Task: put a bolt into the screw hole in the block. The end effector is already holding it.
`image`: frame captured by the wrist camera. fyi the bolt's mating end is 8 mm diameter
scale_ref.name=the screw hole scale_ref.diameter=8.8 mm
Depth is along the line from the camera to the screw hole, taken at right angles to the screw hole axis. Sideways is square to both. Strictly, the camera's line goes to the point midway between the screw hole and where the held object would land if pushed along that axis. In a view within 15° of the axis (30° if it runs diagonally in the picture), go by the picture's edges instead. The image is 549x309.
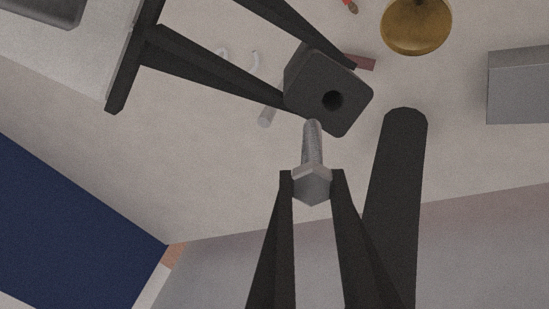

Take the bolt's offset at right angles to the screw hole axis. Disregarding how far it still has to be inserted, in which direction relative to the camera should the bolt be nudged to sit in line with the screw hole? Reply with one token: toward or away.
toward
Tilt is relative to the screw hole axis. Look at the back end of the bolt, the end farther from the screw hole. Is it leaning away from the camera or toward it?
Away
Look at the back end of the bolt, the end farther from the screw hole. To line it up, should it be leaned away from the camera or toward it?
Toward it
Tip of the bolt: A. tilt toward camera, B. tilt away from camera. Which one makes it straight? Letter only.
B
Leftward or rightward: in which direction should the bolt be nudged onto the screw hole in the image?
Rightward
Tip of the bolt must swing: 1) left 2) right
1
